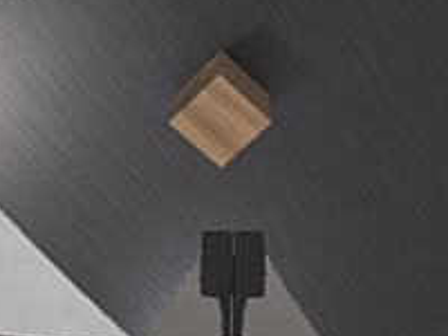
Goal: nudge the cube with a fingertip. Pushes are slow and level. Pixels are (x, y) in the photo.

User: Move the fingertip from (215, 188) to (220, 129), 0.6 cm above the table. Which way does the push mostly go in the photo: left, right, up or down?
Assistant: up

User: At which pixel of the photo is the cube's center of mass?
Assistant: (220, 107)

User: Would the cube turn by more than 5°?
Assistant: No
